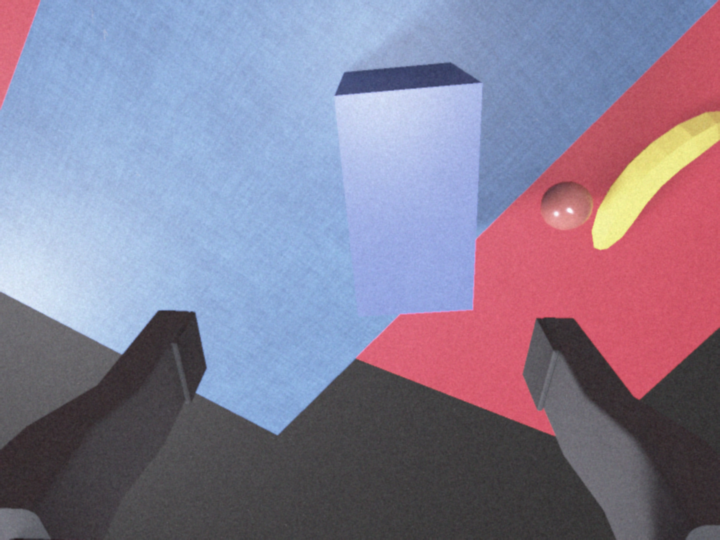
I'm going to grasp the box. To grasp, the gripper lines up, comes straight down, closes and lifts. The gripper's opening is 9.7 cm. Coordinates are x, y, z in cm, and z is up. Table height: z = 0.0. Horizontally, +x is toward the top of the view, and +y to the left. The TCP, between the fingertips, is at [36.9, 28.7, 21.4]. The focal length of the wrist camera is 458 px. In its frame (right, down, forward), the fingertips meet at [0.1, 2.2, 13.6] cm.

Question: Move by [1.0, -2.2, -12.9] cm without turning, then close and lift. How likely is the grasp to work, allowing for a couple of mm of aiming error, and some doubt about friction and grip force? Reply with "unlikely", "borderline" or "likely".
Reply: likely

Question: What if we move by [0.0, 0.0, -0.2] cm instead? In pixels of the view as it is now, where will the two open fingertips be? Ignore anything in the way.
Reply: [204, 335] and [525, 341]

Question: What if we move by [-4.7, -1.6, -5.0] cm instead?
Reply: [290, 355] and [510, 359]

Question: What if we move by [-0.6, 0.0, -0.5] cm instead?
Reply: [209, 347] and [520, 353]

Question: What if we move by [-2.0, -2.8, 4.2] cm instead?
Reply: [277, 517] and [685, 527]
